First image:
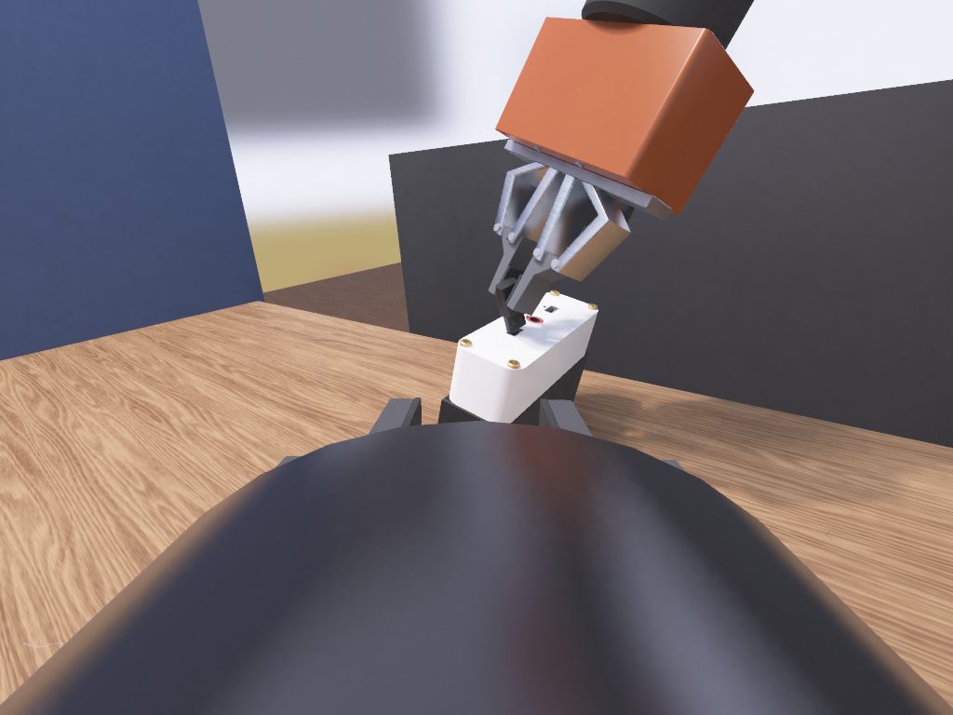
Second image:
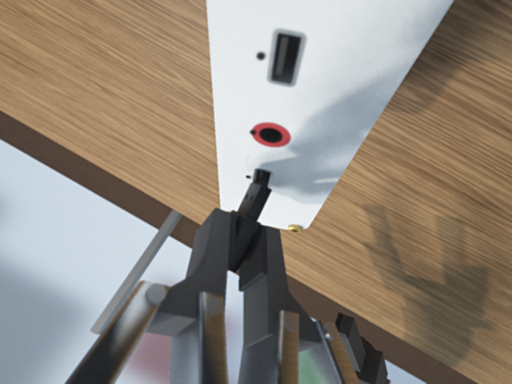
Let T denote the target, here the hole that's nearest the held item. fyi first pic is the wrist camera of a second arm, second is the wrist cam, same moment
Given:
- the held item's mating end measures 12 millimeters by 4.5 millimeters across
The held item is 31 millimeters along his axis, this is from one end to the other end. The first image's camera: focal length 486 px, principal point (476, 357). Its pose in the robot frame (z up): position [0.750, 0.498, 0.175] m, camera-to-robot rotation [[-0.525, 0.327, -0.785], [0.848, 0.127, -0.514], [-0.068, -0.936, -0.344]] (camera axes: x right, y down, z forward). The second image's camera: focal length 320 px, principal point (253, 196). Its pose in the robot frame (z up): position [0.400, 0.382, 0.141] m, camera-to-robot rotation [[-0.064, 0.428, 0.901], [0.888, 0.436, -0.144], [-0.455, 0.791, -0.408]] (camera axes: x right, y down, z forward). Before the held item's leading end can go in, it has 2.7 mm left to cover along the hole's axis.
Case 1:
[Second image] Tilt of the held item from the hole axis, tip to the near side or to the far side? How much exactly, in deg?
21 degrees to the near side
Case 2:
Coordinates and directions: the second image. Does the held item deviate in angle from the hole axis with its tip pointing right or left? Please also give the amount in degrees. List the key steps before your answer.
Tip at (261, 185)
20 mm back along its center line: (237, 236)
If it were straight, that would be at (250, 237)
The difference has a component of 13.5 px left
At about 2.9 px/mm, that's 13.5 / 2.9 = 4.7 mm
Its rear end leans asin(4.7 / 20) = 14° that way, so its tip points right
Answer: 14 degrees right
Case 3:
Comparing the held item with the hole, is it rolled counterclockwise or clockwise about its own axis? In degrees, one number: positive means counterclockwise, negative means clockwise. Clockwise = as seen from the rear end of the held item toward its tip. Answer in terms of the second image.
-25
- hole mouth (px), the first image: (515, 331)
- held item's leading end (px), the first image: (516, 327)
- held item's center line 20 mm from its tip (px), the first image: (510, 299)
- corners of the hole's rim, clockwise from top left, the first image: (507, 332), (516, 327), (523, 330), (514, 335)
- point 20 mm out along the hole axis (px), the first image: (522, 300)
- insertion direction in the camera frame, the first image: [-0.17, 0.87, 0.47]
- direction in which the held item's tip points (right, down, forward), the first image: [0.23, 0.76, 0.61]
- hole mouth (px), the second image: (262, 179)
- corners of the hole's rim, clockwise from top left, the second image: (257, 169), (271, 172), (267, 188), (254, 185)
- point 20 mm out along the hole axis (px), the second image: (251, 230)
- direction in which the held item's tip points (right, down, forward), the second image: [0.43, -0.90, 0.07]
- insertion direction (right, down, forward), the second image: [0.19, -0.88, 0.43]
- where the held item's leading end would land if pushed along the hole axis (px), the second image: (262, 179)
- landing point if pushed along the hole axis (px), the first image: (515, 331)
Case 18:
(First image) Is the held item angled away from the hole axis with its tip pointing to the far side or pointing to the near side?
far side
